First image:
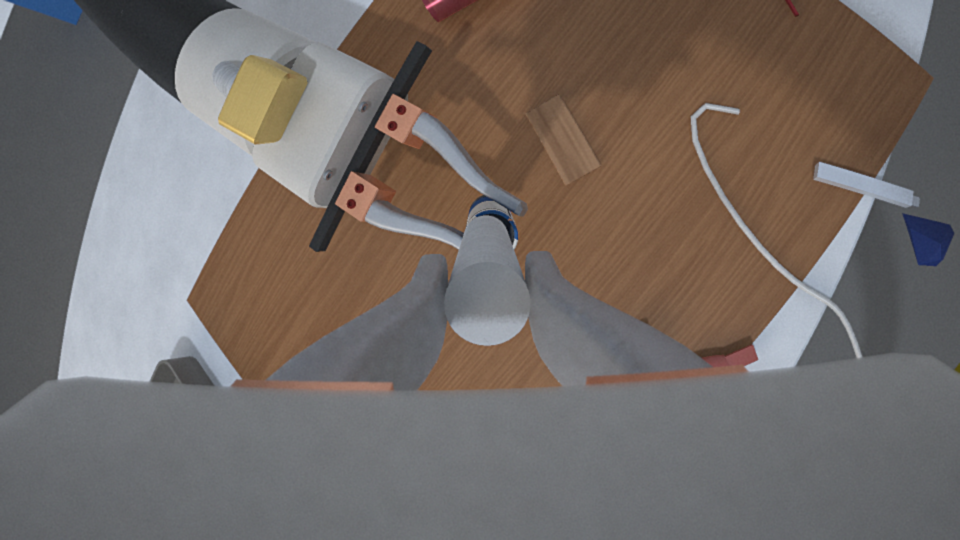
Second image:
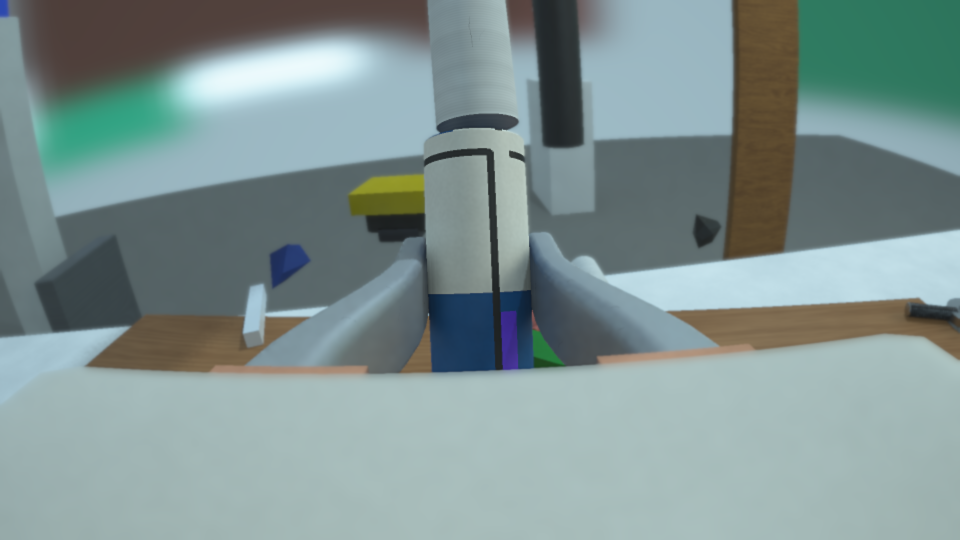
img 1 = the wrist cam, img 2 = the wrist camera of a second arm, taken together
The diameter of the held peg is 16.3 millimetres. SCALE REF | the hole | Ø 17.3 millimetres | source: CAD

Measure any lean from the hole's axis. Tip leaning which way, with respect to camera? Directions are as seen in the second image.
Away from the camera.
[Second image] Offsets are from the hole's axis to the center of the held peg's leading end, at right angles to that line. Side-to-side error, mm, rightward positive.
0.9 mm
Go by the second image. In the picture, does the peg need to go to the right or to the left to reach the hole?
It needs to go to the left.
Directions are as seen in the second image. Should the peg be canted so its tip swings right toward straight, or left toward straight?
Left
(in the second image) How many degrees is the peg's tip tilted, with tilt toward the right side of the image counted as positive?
3°
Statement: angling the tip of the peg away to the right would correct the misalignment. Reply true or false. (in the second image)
false
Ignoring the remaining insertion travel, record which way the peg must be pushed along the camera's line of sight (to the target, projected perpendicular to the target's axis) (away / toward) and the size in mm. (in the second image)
Away, 1.9 mm
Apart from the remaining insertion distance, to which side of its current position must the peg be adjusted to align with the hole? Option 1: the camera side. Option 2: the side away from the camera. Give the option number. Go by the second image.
2
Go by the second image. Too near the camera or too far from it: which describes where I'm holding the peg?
Too near the camera.
